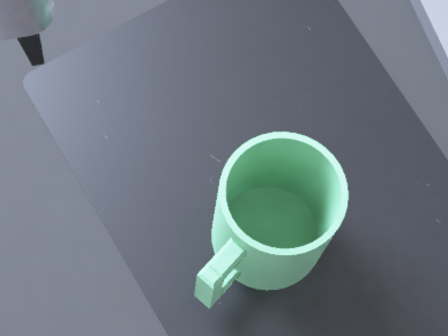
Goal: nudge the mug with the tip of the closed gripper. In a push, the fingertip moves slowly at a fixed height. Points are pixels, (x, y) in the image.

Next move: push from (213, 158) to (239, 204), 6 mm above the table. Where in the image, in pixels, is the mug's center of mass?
(266, 226)

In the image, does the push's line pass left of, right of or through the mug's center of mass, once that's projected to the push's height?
Through it

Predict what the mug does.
It slides along with almost no turn.
